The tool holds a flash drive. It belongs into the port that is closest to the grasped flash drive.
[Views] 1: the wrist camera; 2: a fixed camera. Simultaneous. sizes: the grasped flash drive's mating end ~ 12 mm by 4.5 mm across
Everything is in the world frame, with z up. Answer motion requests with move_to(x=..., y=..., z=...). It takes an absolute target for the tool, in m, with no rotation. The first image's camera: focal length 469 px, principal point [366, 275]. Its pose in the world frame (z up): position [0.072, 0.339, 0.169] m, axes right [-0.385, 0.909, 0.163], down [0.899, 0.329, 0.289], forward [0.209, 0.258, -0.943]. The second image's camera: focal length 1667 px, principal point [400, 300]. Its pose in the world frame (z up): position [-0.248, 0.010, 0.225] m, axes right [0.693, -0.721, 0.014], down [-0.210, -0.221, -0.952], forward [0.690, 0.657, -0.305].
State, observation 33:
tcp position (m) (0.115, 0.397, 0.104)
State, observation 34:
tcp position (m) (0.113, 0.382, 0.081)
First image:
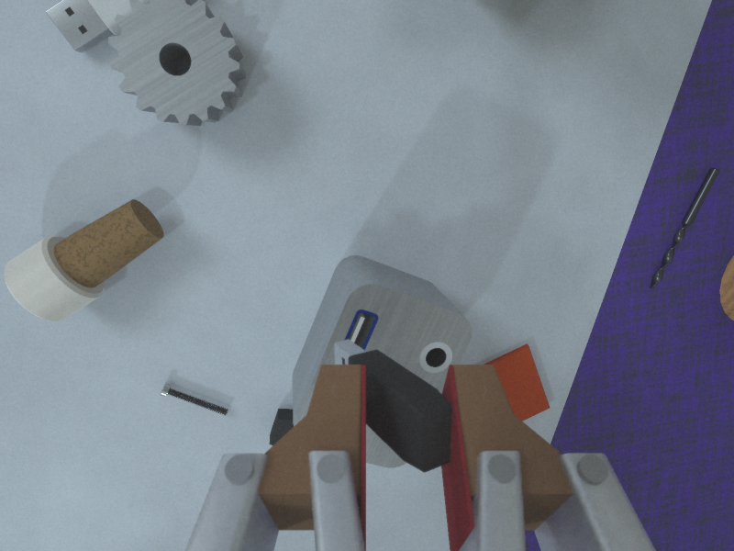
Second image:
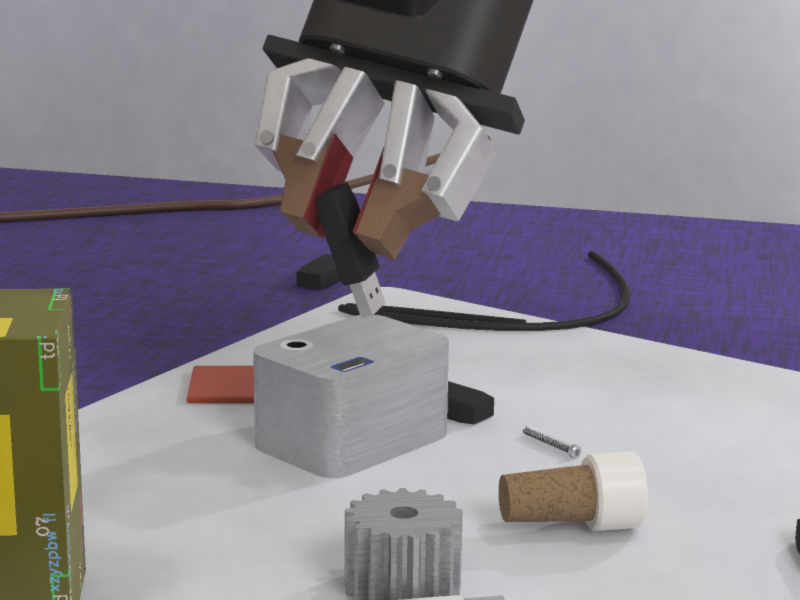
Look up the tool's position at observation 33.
(0.115, 0.397, 0.104)
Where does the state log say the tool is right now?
(0.113, 0.382, 0.081)
